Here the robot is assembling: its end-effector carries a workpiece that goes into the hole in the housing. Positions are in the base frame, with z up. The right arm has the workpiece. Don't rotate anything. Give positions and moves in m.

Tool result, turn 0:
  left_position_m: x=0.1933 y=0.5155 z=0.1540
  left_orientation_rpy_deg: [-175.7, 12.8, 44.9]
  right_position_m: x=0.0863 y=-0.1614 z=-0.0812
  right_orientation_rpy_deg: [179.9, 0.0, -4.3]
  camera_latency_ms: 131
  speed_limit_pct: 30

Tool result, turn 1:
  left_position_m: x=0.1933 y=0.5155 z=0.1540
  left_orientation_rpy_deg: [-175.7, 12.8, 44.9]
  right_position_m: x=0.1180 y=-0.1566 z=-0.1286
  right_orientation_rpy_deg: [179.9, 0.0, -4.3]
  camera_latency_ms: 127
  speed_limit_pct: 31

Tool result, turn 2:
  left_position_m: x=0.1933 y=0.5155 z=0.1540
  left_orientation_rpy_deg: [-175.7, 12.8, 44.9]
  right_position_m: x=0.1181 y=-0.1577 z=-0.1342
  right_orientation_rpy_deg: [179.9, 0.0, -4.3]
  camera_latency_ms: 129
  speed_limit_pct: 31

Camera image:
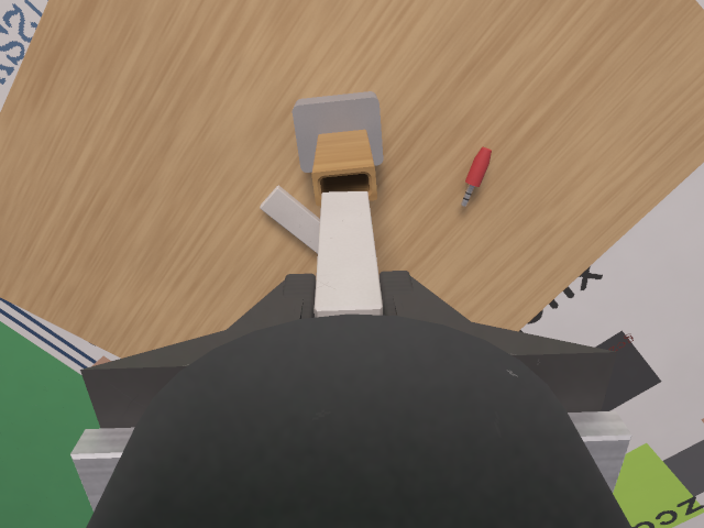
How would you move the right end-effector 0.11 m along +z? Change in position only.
x=0.0000 y=0.0000 z=0.1100

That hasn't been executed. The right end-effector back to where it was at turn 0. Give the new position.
x=0.0863 y=-0.1614 z=-0.0812

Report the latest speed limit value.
31%
